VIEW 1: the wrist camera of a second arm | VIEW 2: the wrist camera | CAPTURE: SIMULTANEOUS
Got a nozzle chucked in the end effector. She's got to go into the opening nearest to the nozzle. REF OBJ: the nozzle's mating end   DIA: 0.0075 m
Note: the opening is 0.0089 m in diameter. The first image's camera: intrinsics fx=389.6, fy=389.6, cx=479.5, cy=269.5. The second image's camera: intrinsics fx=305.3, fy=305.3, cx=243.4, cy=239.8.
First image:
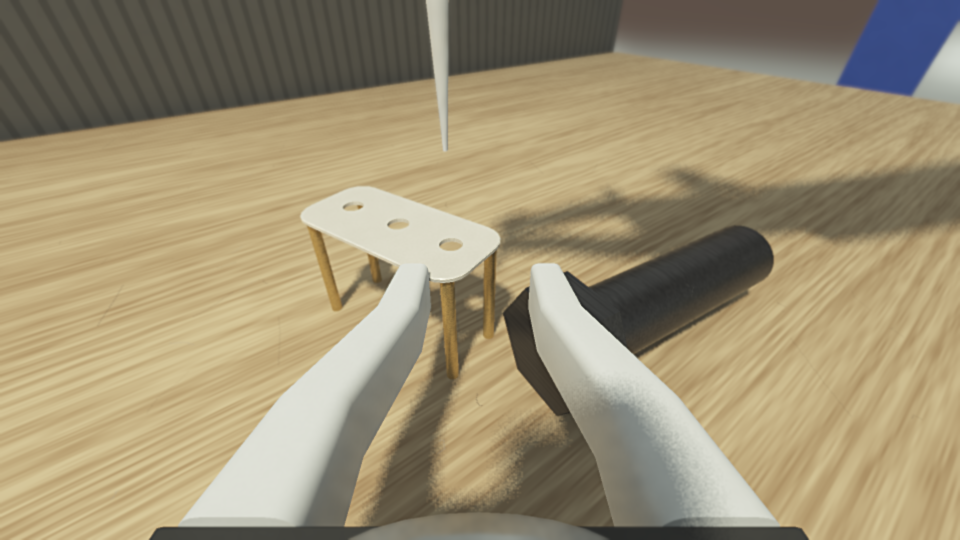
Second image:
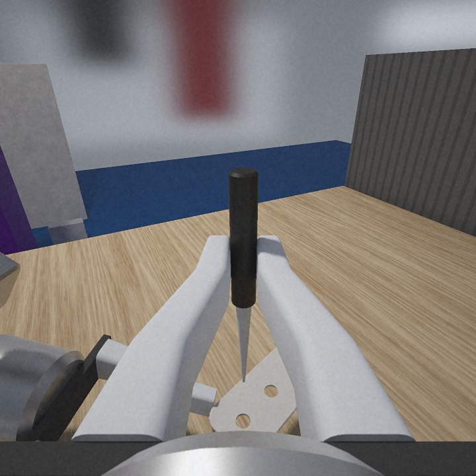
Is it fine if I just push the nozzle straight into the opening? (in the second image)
Yes. It's lined up and straight, so guide it straight in.
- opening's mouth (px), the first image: (450,244)
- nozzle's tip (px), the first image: (445,150)
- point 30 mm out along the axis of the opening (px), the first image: (447,166)
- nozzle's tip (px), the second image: (243,381)
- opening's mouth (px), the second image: (243,420)
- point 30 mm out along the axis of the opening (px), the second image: (242,387)
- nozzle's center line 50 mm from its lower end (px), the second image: (243,308)
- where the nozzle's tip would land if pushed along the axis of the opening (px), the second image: (243,420)
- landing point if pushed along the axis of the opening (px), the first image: (450,243)
